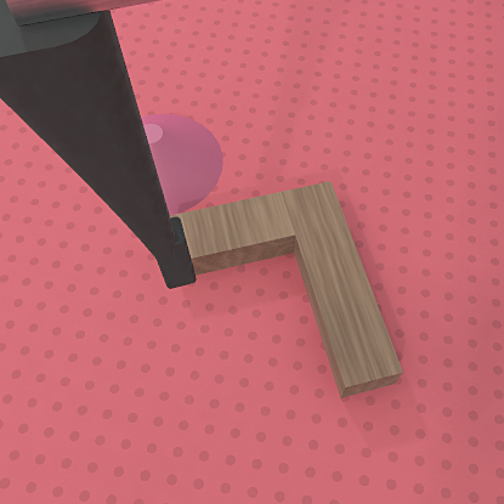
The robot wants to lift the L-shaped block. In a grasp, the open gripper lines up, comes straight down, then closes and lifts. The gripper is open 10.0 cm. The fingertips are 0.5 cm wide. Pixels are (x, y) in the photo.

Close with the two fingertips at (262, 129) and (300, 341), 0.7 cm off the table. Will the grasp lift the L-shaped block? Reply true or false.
true
